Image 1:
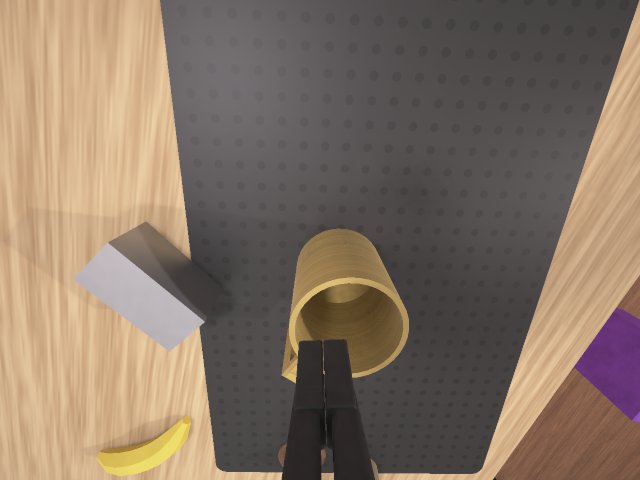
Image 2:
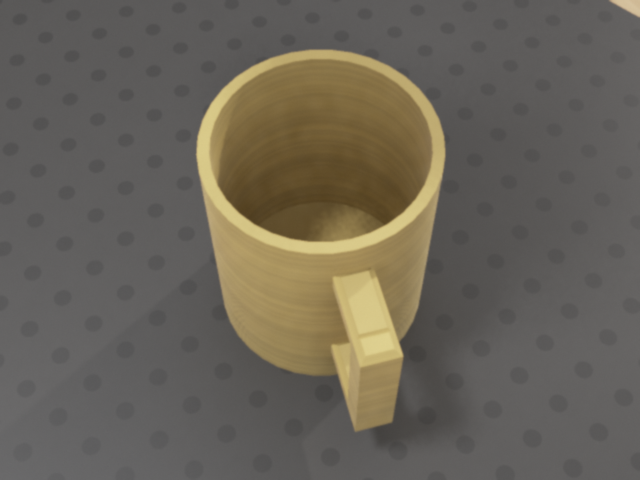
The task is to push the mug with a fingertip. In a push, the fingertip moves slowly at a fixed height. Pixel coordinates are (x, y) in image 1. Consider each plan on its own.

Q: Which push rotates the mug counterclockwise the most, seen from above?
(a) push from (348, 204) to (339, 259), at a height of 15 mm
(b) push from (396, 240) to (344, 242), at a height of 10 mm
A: (b)

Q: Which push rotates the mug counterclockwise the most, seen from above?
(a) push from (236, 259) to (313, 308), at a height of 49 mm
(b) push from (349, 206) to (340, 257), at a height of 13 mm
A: (a)

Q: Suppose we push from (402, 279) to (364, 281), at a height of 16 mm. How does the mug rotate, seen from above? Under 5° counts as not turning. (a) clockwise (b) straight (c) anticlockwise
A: b

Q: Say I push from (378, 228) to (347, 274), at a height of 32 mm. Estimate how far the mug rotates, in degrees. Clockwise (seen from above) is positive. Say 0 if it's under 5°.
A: 0

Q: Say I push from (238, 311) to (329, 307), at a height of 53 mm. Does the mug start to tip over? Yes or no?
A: No

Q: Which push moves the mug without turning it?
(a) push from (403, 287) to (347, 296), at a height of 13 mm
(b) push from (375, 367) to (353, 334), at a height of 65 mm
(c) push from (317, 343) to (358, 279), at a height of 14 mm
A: (b)

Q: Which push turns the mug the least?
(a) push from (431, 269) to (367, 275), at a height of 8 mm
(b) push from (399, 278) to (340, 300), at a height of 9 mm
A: (a)

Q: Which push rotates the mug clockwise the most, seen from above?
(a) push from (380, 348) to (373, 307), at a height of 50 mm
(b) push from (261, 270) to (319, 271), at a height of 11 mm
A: (b)
